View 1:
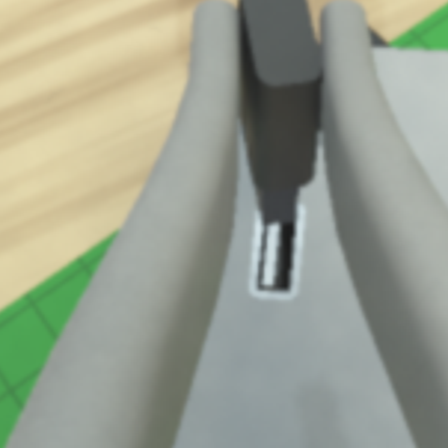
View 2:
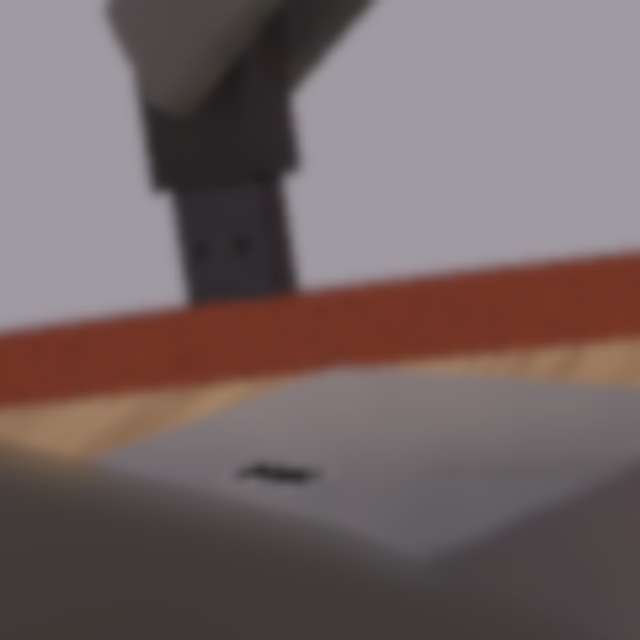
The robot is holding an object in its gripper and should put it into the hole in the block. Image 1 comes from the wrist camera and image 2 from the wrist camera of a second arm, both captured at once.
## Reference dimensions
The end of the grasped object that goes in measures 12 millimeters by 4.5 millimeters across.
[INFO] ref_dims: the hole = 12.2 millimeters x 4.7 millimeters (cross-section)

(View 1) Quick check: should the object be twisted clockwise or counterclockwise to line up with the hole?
clockwise
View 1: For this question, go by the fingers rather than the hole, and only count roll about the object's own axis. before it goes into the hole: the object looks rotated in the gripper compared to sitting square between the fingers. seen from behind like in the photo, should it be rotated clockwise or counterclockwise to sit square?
clockwise
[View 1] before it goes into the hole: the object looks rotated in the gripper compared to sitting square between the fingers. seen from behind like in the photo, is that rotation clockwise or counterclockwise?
counterclockwise
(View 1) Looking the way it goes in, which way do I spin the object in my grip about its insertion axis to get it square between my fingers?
Clockwise
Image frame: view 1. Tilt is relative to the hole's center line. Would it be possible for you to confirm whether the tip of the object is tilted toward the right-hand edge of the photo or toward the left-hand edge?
It is tilted toward the left-hand edge.
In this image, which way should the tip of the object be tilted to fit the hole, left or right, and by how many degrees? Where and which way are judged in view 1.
Right, 5 degrees
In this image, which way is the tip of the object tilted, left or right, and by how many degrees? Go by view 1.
Left, 5 degrees
